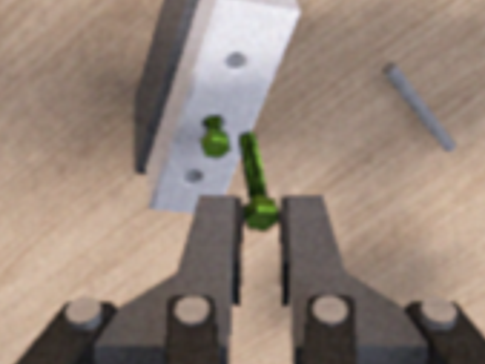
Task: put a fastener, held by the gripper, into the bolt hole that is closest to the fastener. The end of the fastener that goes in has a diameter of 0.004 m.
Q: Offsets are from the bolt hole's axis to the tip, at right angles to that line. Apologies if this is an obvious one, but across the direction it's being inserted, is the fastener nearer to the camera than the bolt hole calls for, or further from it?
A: further
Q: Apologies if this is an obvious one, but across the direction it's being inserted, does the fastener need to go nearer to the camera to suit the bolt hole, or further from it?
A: nearer
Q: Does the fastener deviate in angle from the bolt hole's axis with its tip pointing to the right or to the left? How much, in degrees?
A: 0°
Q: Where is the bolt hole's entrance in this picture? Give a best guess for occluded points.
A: [235, 62]
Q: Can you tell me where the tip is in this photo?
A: [247, 137]
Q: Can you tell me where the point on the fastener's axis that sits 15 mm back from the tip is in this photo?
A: [257, 195]
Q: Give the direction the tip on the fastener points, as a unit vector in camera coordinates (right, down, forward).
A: [-0.15, -0.56, 0.82]
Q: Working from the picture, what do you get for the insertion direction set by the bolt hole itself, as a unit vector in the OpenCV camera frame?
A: [-0.15, -0.56, 0.82]
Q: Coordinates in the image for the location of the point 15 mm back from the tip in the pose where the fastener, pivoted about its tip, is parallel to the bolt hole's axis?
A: [257, 195]
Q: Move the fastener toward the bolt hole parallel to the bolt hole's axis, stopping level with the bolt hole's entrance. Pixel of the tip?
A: [236, 82]
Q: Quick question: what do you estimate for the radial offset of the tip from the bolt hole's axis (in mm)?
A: 5.7
